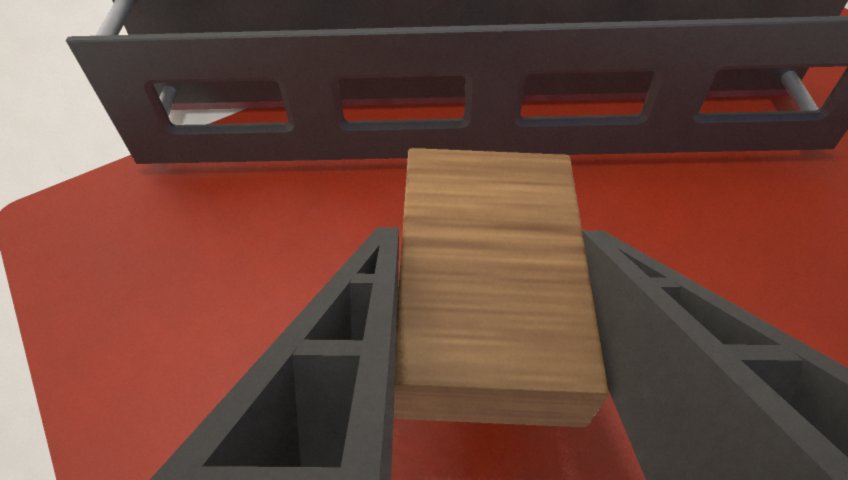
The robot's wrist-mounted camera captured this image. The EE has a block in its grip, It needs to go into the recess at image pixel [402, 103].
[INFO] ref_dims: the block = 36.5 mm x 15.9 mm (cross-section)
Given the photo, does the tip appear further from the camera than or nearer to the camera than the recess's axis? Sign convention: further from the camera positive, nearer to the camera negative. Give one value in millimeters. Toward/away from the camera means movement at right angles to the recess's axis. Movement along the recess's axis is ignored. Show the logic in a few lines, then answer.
Tip at [485, 175], recess at [402, 103]
Gap along the axis ≈ 44.7 mm
Pushed straight in, it lands at [474, 60]
Its miss has a component of 39.6 px nearer to the camera
Scale that way ≈ 2.83 px/mm
Offset = 39.6 / 2.83 = 14.0 mm
Final answer: -14.0
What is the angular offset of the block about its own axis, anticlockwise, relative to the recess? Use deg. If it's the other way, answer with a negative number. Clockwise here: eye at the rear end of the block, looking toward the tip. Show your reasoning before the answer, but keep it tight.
Across its tip, its midline runs from [408, 172] to [563, 178]
Matched to the recess, that would run from [408, 175] to [564, 176]
So it's rolled about 3° clockwise
Final answer: -3
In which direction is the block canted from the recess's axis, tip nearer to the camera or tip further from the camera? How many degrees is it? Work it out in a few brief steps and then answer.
If it were straight, the block would be seen about 46° from end-on
It's seen about 46° from end-on
Its rear end leans 46 - 46 = 0°
Final answer: 0°
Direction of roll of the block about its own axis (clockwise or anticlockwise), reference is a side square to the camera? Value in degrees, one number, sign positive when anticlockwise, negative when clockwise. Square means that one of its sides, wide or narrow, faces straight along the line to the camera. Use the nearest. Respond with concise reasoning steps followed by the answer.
Across its tip, its midline runs from [408, 172] to [563, 178]
Square to the camera, that would run from [408, 179] to [564, 171]
So it's rolled about 8° clockwise
Final answer: -8
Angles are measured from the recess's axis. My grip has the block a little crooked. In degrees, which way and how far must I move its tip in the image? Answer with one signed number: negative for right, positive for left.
2°
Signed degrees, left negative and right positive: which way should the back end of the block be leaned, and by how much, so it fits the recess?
+2°
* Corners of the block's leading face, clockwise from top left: [408, 147], [571, 154], [556, 201], [407, 194]
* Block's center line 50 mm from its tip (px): [493, 373]
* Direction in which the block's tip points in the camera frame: [0.04, -0.80, 0.60]
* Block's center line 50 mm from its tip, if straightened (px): [504, 372]
